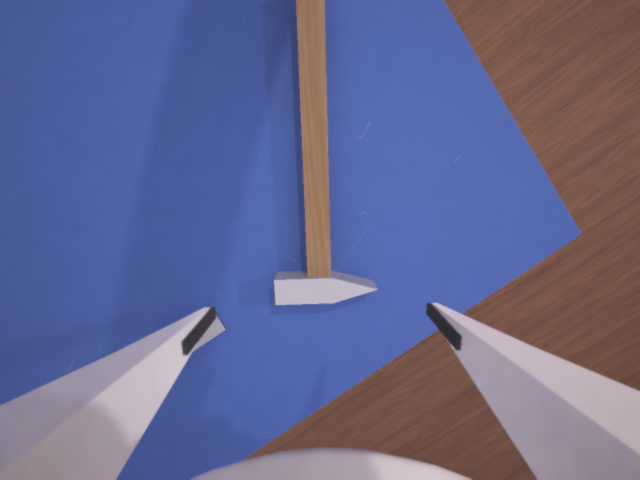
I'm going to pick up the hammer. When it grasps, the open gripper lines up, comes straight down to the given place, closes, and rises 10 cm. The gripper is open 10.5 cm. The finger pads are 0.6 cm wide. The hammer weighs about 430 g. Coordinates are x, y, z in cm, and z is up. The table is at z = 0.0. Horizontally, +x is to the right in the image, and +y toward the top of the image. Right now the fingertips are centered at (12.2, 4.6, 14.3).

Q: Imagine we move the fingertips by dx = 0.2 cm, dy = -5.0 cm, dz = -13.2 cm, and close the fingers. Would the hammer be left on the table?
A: Yes
